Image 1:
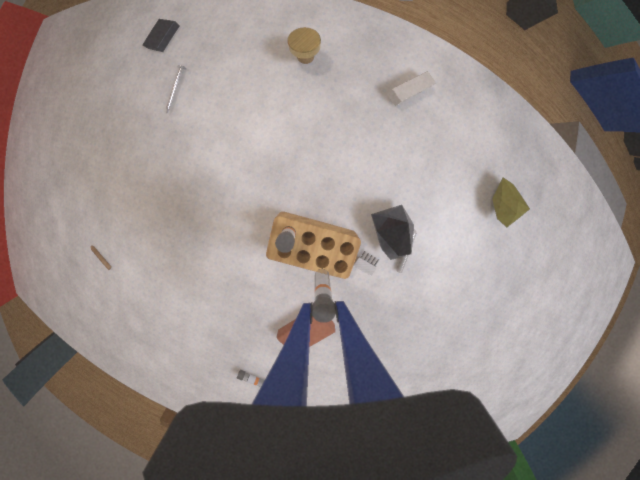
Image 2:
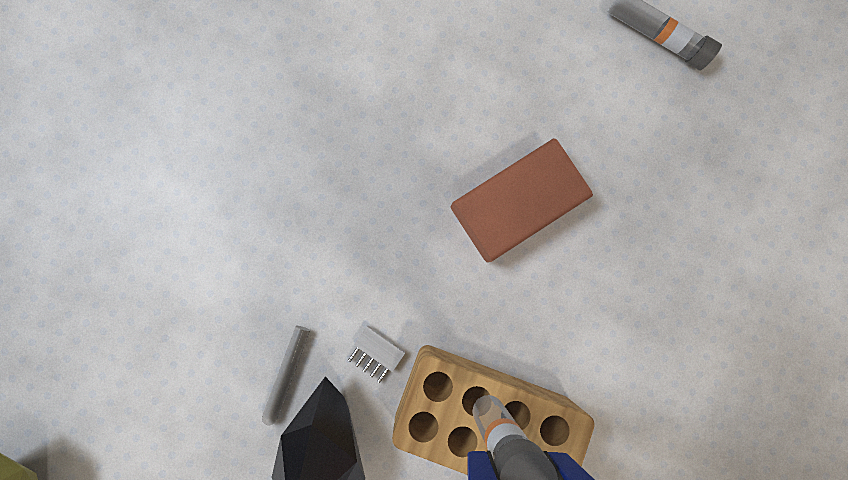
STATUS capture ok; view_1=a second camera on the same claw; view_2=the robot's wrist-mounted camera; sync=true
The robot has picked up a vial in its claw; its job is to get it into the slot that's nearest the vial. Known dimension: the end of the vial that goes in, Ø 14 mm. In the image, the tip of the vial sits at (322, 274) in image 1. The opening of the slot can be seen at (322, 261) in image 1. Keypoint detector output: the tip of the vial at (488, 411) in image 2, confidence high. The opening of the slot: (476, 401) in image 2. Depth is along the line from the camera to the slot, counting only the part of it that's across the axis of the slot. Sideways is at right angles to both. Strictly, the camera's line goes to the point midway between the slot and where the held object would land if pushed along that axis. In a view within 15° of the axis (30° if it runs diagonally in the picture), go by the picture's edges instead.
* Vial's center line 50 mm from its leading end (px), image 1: (323, 301)
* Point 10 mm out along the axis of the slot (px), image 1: (322, 265)
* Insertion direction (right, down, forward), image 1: [0.03, -0.28, 0.96]
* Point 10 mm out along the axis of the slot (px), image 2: (479, 407)
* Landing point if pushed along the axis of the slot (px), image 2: (479, 394)
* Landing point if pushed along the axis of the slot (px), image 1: (321, 264)
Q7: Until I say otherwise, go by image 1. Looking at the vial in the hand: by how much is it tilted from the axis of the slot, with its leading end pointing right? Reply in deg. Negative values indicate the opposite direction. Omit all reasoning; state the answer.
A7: 0
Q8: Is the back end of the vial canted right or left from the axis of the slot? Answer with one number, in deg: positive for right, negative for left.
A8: 0
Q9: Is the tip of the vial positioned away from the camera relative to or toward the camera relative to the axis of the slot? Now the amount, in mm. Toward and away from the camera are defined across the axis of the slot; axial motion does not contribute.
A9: Away, 4 mm
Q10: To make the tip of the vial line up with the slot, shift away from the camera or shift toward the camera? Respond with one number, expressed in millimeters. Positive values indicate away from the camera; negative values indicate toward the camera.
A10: -4
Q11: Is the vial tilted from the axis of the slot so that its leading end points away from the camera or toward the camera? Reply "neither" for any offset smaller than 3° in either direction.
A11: neither
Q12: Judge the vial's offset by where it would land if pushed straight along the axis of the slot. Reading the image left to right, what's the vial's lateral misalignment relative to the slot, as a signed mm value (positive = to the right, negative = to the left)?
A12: -1 mm
